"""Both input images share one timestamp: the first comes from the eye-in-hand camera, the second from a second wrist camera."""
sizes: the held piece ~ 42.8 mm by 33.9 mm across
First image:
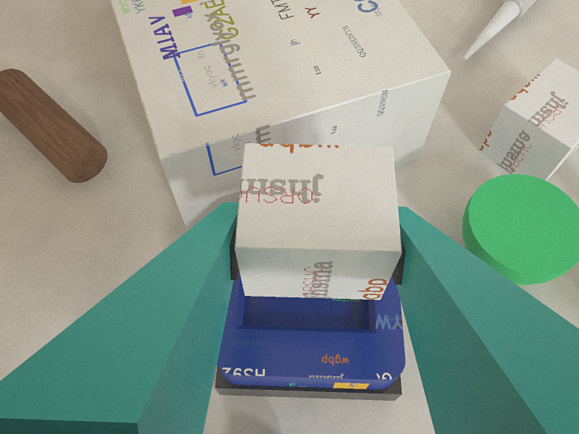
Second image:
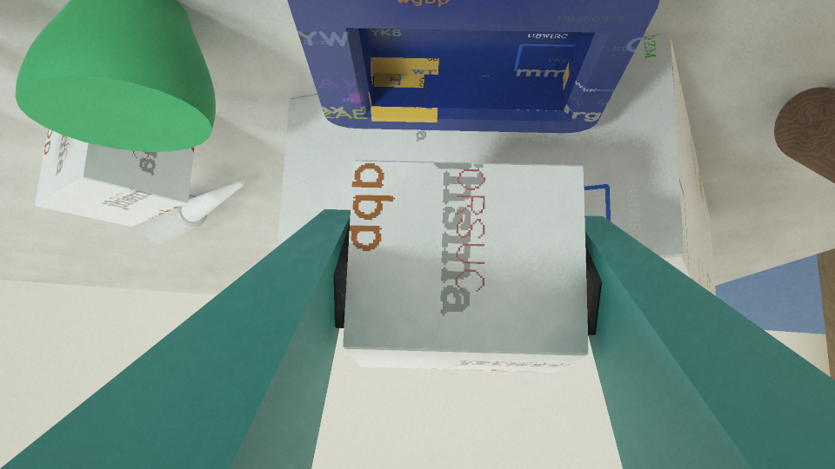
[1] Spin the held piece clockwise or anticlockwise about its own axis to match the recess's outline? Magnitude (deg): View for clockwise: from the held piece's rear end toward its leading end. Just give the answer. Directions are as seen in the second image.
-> 0°
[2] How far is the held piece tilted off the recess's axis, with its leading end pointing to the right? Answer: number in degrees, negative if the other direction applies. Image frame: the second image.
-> 0
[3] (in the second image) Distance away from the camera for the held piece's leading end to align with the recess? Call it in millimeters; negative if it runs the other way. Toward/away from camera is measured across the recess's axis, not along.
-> +0.8
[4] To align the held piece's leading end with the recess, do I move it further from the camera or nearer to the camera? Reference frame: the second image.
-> Further
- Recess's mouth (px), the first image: [306, 277]
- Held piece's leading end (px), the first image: [312, 249]
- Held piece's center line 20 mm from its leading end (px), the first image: [315, 221]
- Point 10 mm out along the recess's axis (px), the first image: [307, 266]
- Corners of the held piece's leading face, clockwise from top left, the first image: [252, 204], [374, 207], [380, 300], [245, 296]
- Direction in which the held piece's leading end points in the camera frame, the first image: [0.01, 0.49, 0.87]
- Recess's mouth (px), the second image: [471, 80]
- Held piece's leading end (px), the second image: [464, 190]
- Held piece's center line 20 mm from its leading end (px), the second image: [462, 285]
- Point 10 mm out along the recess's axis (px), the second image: [470, 122]
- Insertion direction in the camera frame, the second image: [0.03, -0.96, 0.26]
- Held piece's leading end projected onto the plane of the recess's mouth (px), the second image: [465, 78]
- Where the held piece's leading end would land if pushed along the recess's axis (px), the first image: [309, 279]
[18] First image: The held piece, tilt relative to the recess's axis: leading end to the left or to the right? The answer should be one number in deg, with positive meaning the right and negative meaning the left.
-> 0
